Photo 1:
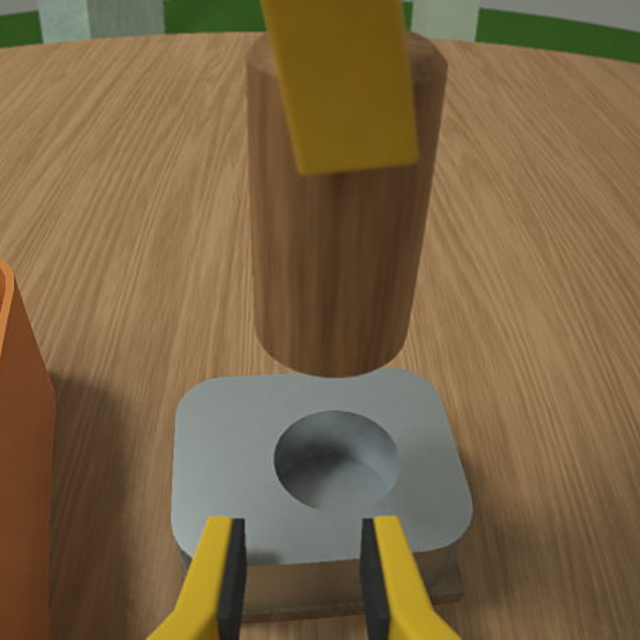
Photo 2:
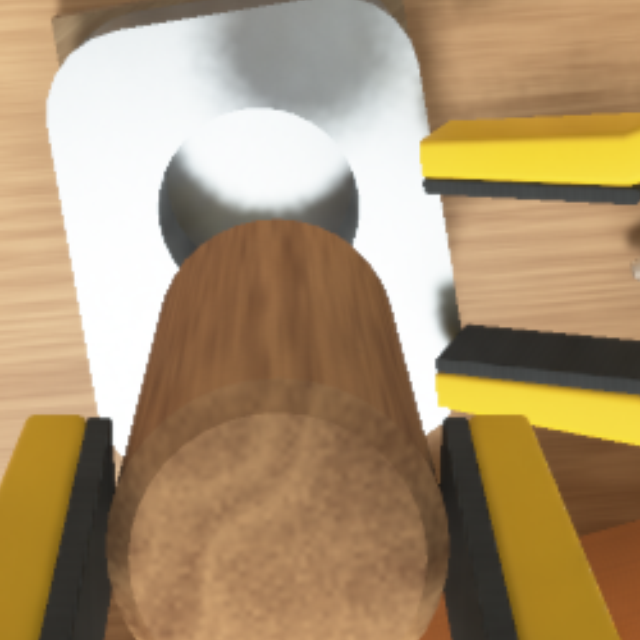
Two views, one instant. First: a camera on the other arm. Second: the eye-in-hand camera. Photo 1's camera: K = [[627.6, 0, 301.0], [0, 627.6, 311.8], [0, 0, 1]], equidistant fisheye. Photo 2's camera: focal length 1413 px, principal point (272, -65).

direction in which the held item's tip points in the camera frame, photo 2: [0.00, -0.06, 1.00]
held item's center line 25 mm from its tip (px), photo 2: (276, 418)
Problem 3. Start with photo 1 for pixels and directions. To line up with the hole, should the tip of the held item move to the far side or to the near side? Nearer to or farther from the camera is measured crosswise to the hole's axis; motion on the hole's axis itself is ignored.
far side
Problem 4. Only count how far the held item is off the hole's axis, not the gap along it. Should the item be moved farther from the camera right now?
Yes
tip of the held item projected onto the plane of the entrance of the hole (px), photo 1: (321, 466)
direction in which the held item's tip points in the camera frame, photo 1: [-0.02, 0.75, 0.66]
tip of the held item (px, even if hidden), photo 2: (276, 331)
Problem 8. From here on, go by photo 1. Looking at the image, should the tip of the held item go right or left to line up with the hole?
right
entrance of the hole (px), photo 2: (258, 208)
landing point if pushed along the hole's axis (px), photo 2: (275, 233)
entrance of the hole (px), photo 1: (337, 458)
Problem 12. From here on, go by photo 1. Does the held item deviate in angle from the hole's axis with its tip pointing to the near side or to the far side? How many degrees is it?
0°
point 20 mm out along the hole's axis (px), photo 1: (343, 402)
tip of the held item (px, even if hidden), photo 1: (330, 330)
